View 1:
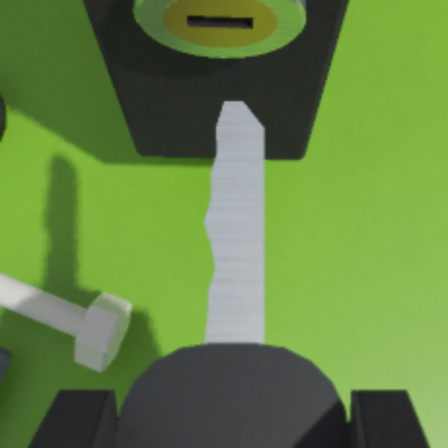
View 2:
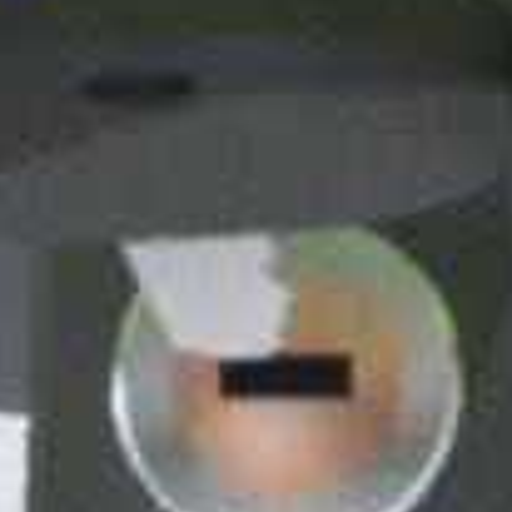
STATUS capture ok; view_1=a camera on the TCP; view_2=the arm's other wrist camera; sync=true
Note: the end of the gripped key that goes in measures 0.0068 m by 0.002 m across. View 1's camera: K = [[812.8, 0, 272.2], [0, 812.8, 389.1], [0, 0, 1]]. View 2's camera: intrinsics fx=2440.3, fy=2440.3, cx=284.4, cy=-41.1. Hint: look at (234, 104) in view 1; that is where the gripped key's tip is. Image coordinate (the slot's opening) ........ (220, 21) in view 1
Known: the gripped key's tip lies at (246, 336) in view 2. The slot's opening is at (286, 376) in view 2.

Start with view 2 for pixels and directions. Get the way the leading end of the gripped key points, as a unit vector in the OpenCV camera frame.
[0.06, 0.35, 0.93]
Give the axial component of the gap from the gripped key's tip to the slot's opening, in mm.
9.1
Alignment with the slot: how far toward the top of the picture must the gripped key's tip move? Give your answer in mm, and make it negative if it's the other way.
-0.5
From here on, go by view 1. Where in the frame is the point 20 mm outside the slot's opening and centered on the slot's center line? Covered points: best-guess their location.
(217, 199)
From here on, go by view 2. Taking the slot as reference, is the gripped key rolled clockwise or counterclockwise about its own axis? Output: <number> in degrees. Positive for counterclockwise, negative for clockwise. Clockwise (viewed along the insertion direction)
+2.9
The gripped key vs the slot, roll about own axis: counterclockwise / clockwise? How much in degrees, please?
2.9 degrees counterclockwise
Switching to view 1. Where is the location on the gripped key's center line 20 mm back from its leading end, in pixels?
(233, 283)
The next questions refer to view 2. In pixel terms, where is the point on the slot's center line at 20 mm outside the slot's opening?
(266, 302)
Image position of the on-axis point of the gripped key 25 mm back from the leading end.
(200, 214)
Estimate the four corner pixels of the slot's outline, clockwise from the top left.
(219, 353), (353, 352), (353, 400), (218, 400)
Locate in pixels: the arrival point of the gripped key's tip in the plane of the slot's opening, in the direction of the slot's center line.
(256, 368)
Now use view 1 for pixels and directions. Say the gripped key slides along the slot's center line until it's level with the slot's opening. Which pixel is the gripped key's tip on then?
(235, 24)
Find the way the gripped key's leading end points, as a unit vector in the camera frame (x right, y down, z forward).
[0.00, -1.00, 0.02]
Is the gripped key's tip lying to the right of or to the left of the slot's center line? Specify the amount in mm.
1.7 mm right
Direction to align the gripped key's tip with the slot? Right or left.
Left
